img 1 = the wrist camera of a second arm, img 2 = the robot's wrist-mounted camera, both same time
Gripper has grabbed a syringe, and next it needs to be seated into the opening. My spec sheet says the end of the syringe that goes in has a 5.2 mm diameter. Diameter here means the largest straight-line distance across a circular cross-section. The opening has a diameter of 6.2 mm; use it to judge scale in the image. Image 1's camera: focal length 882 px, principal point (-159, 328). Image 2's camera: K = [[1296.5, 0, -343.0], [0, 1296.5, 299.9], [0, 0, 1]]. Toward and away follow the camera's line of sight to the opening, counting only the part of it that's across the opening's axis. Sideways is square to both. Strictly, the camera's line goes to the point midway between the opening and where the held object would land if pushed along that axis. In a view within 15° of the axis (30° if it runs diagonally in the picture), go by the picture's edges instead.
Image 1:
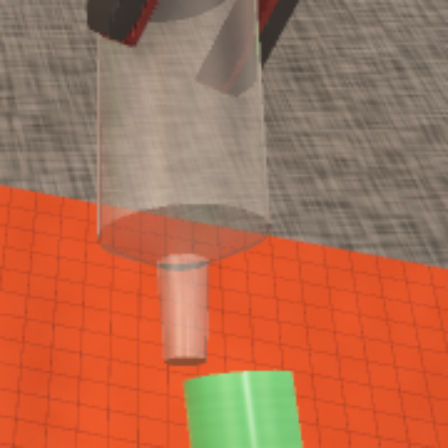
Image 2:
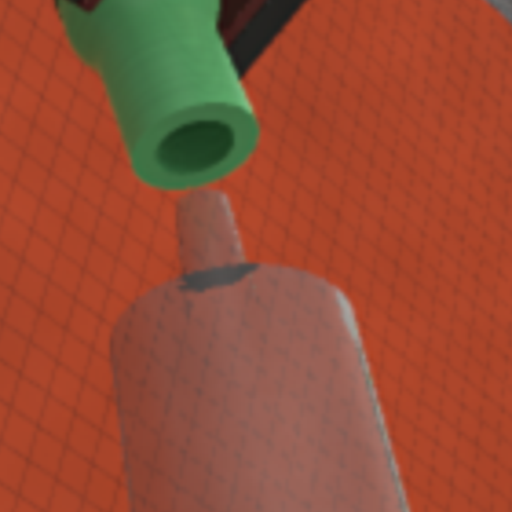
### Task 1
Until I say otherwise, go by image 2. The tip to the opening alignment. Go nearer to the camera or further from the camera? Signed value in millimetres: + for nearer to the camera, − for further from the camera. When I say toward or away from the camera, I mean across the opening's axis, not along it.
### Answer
4.6
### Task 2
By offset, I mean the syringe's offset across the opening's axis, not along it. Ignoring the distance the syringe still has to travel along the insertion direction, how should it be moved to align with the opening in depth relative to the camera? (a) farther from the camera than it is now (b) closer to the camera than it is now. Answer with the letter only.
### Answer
b
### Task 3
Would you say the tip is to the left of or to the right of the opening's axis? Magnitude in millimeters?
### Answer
left, 1.1 mm
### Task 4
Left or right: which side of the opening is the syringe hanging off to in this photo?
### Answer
left
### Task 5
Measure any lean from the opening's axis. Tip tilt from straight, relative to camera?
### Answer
4° away from the camera.
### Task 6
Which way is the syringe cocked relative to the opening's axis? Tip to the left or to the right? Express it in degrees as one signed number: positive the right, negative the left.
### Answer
6
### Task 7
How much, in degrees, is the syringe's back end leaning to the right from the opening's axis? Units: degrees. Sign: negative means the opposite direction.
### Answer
-6
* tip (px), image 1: (185, 361)
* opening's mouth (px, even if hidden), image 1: (236, 377)
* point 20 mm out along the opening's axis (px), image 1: (211, 186)
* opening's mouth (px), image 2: (194, 147)
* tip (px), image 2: (201, 205)
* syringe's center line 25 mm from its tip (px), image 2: (253, 462)
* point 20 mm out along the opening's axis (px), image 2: (272, 345)
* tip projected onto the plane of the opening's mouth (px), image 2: (193, 186)
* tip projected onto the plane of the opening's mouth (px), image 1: (187, 383)
